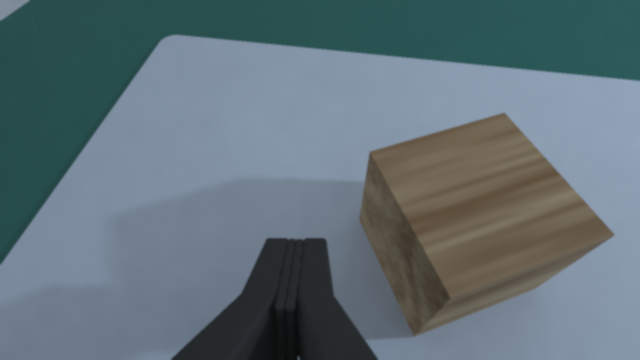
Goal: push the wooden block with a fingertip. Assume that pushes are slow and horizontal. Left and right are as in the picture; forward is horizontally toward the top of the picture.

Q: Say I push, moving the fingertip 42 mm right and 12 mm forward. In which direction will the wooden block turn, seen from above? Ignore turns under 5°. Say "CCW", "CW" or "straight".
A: straight
